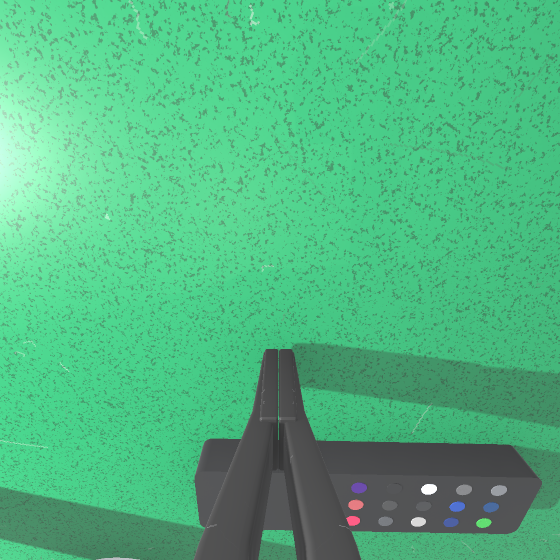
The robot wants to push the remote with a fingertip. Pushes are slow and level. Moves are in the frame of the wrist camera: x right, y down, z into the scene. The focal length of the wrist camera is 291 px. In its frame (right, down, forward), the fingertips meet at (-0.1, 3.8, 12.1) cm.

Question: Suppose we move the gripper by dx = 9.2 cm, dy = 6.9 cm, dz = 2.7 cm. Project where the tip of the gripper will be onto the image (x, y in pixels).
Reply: (460, 489)

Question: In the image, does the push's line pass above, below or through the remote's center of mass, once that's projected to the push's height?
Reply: Above it

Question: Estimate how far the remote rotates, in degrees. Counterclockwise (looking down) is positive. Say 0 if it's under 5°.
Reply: -20

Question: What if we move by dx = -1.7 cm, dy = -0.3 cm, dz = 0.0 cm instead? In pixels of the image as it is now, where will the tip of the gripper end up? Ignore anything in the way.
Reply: (238, 364)

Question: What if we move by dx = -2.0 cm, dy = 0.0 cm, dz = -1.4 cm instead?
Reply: (223, 382)
